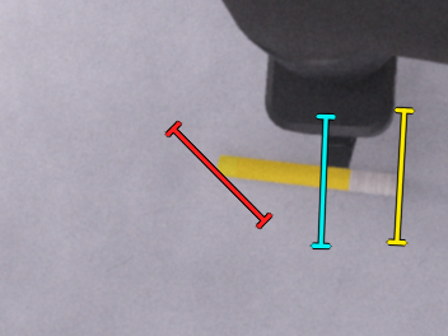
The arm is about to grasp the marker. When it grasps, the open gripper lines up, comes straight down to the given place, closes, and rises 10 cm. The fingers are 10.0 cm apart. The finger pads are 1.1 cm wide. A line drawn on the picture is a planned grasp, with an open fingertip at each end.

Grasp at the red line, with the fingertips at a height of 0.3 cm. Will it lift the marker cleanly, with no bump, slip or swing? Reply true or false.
false
